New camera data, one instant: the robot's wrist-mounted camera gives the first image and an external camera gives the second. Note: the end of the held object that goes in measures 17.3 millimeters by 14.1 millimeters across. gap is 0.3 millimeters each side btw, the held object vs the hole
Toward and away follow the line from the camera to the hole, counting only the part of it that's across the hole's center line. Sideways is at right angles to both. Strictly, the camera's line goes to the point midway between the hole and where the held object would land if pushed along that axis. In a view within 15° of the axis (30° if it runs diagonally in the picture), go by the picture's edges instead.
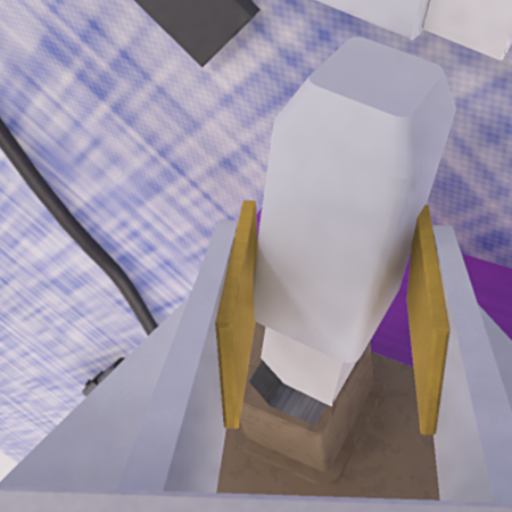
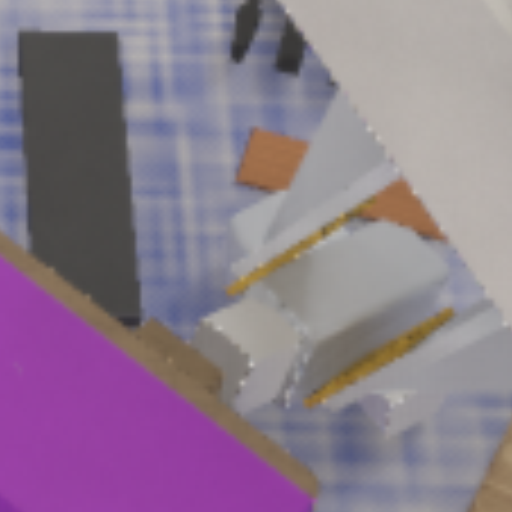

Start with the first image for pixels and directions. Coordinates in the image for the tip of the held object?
[314, 352]
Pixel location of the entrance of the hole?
[301, 367]
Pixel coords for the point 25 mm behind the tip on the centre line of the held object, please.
[338, 245]
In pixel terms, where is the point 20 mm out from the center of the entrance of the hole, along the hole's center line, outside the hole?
[286, 300]
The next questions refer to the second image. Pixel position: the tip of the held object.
[214, 366]
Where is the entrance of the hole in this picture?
[181, 374]
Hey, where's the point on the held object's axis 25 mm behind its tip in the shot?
[309, 322]
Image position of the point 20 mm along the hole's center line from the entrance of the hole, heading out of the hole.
[250, 312]
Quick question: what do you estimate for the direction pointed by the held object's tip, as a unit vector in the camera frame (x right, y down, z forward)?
[-0.82, 0.30, -0.48]
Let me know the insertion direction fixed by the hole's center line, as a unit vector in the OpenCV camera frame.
[-0.73, 0.56, -0.41]
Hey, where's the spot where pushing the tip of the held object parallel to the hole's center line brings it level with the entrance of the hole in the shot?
[193, 385]
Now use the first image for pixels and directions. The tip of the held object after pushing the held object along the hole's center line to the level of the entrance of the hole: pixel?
[317, 371]
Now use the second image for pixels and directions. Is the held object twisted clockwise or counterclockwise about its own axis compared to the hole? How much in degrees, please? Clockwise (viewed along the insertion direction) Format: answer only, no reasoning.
2 deg counterclockwise
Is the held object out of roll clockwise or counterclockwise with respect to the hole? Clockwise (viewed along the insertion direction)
counterclockwise
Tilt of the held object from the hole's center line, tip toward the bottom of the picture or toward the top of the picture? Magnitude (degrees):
13 deg up
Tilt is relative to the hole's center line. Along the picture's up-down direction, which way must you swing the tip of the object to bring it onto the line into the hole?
Downward
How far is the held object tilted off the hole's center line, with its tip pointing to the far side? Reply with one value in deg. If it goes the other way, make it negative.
-9
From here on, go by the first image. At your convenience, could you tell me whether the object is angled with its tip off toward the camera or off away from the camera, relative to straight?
Toward
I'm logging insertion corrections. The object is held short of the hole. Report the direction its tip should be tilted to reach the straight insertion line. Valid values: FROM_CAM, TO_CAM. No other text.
FROM_CAM
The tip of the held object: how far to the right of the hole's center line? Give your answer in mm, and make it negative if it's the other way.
3
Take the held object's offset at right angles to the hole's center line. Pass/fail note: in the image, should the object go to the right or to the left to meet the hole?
To the left
